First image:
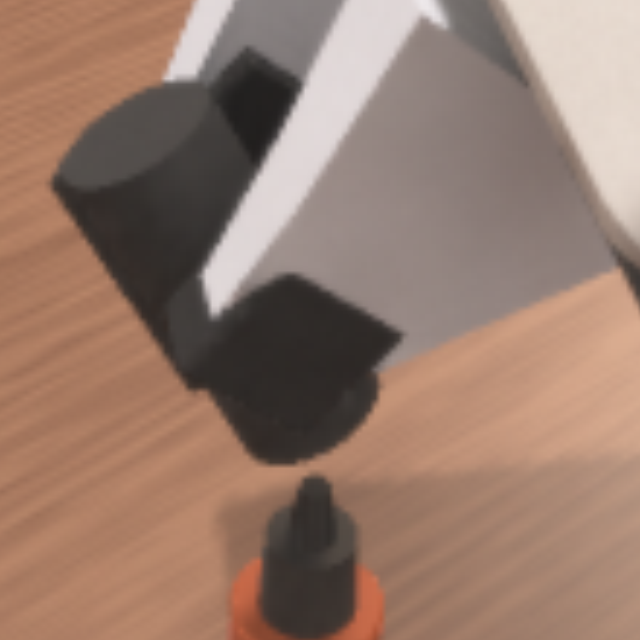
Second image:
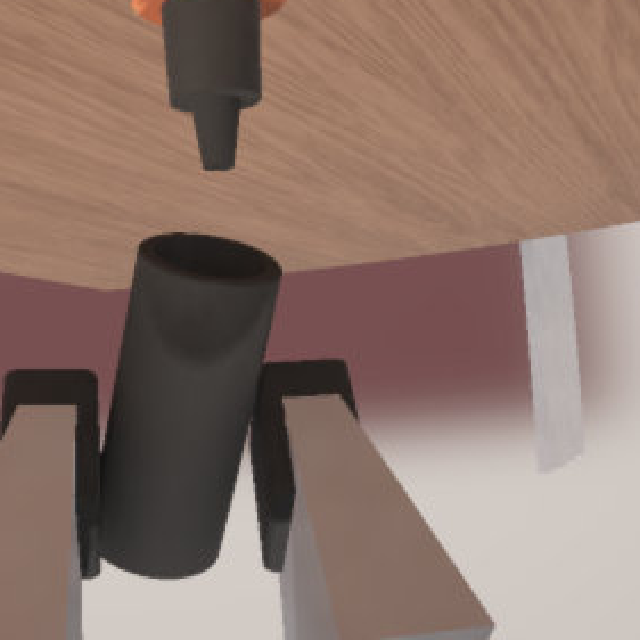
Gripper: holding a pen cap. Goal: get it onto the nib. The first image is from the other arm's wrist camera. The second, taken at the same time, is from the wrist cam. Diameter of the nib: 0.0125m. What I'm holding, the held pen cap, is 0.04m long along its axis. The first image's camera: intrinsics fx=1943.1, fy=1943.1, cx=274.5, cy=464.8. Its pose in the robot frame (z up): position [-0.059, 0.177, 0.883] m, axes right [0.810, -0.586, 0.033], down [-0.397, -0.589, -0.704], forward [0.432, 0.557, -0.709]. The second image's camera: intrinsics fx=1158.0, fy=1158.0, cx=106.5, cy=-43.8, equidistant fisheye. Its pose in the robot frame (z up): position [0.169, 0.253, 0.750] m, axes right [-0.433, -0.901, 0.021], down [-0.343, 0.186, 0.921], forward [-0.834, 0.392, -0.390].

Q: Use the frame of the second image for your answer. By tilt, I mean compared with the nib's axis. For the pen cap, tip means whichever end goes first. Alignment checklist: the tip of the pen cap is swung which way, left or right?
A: right

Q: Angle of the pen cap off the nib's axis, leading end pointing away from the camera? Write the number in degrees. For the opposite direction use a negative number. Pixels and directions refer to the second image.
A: -27
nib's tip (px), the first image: (315, 485)
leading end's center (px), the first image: (312, 412)
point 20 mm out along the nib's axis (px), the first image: (324, 358)
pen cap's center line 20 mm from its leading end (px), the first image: (229, 281)
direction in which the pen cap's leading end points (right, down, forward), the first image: [0.45, 0.69, 0.57]
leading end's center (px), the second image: (210, 256)
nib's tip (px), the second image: (218, 167)
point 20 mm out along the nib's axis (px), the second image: (226, 335)
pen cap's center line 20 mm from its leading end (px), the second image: (181, 406)
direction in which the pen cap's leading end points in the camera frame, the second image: [0.15, -0.98, -0.08]
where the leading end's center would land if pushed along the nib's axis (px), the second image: (206, 169)
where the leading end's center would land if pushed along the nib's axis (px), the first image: (308, 478)

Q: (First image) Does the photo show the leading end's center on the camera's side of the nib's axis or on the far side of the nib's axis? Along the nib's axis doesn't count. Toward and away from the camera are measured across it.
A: far side

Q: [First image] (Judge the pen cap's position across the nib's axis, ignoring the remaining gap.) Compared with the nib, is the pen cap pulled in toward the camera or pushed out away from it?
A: Pushed out
